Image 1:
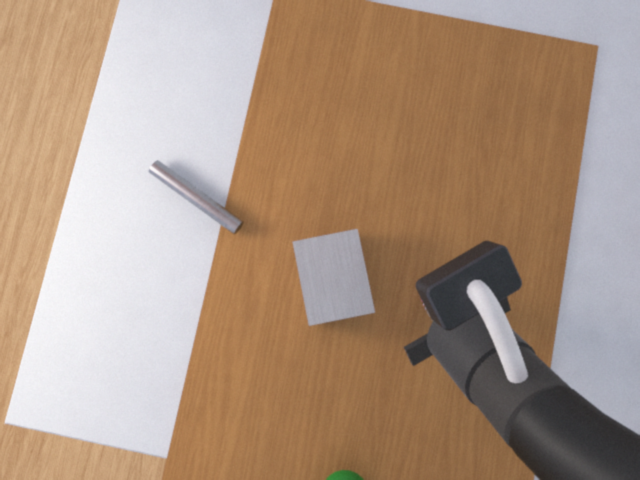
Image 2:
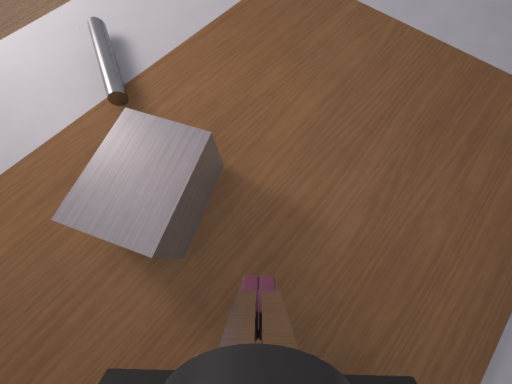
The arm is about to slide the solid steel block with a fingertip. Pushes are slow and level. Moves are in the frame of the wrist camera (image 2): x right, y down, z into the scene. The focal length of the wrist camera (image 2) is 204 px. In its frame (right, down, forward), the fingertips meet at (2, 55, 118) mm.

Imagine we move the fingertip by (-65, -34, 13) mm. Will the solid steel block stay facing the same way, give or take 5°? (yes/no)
no

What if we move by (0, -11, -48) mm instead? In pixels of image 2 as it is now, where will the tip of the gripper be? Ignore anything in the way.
(260, 320)

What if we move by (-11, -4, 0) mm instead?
(239, 281)

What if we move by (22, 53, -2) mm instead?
(297, 383)

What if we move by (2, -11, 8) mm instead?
(261, 264)
